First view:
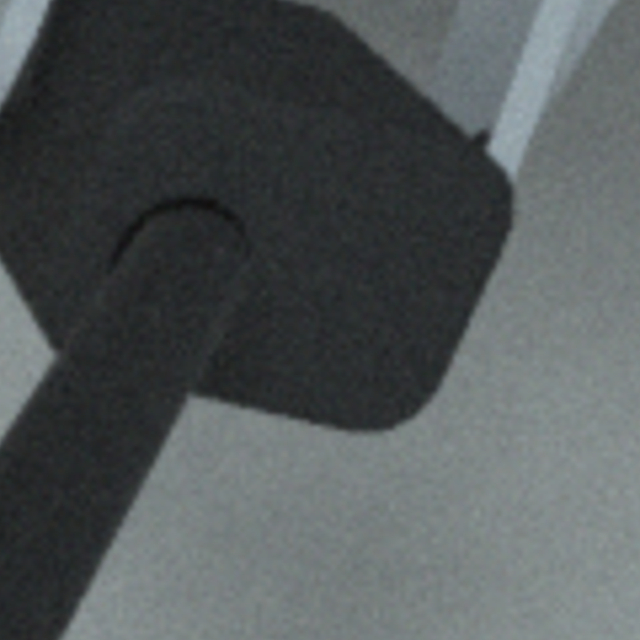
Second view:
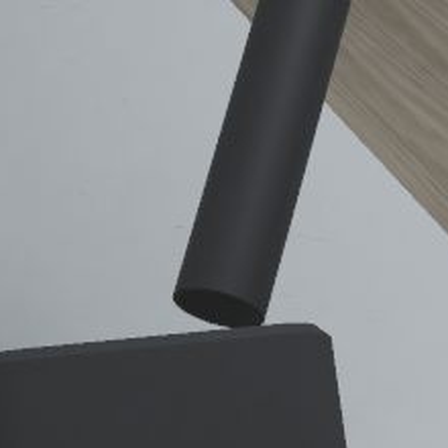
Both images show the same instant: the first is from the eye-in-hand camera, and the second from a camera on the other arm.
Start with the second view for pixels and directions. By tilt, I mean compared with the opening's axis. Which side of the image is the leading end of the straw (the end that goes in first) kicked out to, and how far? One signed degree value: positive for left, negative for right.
22.2°
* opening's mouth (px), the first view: (180, 267)
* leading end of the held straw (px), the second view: (218, 309)
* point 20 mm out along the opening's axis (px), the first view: (249, 360)
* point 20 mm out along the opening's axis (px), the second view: (186, 156)

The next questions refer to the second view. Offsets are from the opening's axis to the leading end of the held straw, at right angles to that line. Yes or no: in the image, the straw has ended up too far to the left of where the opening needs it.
No
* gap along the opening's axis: 4.2 mm
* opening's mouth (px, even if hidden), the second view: (212, 354)
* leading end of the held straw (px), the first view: (186, 270)

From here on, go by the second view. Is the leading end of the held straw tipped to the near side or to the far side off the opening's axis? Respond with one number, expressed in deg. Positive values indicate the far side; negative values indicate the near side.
-9.8

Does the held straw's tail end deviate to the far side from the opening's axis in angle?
yes
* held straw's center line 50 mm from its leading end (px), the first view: (51, 498)

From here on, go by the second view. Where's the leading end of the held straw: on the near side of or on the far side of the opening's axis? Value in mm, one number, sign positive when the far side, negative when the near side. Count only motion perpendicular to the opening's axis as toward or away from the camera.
-0.7
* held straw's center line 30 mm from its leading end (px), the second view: (293, 42)
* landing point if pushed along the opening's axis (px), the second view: (223, 351)
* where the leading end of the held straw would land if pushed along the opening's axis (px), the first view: (173, 252)

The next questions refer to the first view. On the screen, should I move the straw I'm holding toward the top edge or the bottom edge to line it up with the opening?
bottom
